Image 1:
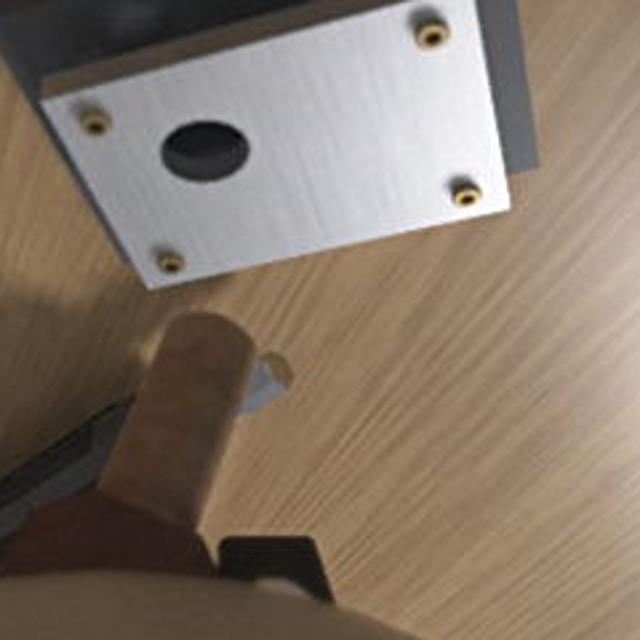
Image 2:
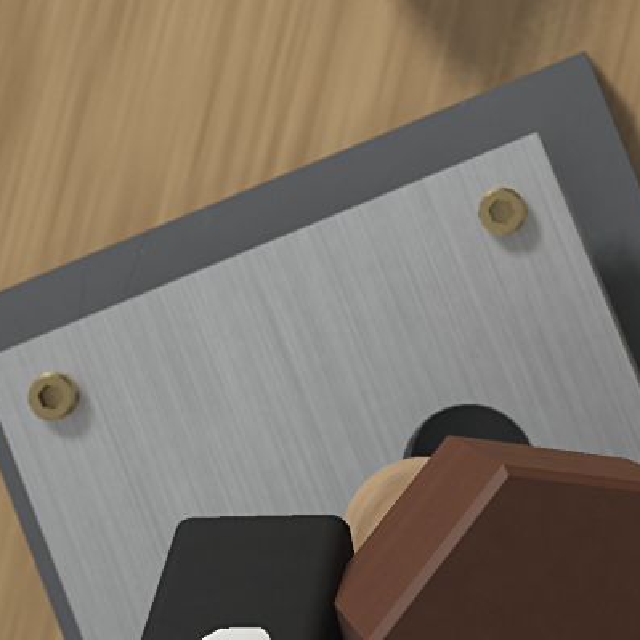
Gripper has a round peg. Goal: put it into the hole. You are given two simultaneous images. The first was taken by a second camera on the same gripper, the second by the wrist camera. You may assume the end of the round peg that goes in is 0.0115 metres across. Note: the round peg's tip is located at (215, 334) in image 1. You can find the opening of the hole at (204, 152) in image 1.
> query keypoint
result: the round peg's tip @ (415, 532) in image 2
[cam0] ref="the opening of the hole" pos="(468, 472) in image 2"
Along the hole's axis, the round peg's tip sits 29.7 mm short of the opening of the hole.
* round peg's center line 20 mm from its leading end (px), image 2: (477, 583)
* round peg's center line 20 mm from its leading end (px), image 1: (159, 478)

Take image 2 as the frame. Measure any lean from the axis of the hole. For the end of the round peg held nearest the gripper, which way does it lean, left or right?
right

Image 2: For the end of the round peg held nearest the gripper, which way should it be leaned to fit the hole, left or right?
left
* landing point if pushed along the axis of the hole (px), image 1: (203, 152)
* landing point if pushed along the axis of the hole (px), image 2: (470, 472)
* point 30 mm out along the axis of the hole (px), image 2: (412, 533)

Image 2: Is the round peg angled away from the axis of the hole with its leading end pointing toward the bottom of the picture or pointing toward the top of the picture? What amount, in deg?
down, 1°
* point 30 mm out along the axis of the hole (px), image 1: (217, 336)
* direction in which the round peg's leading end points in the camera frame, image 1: [0.34, -0.70, 0.62]

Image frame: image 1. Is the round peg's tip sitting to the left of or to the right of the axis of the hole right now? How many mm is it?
0 mm
